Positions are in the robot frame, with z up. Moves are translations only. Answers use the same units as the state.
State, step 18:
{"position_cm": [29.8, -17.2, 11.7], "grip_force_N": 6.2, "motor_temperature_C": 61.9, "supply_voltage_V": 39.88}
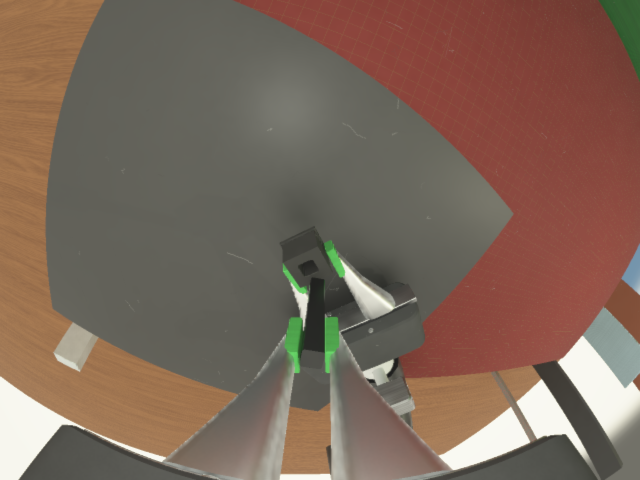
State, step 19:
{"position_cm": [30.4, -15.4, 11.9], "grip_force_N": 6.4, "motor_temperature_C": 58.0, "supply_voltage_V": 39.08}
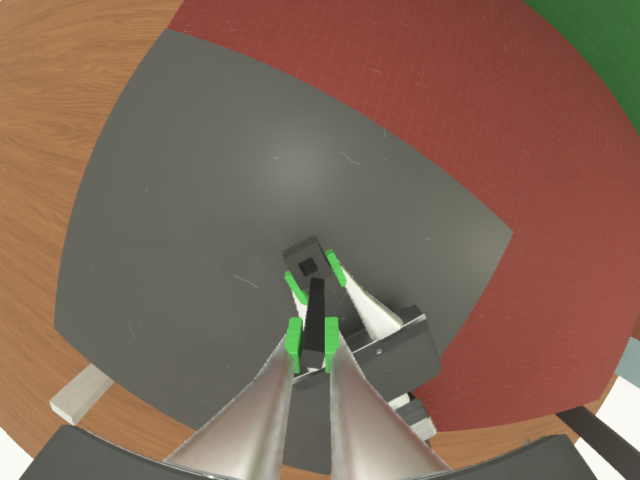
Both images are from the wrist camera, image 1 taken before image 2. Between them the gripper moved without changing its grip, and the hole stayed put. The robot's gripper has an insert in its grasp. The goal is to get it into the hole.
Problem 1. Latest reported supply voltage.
39.08 V

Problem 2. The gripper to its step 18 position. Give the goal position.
[29.8, -17.2, 11.7]
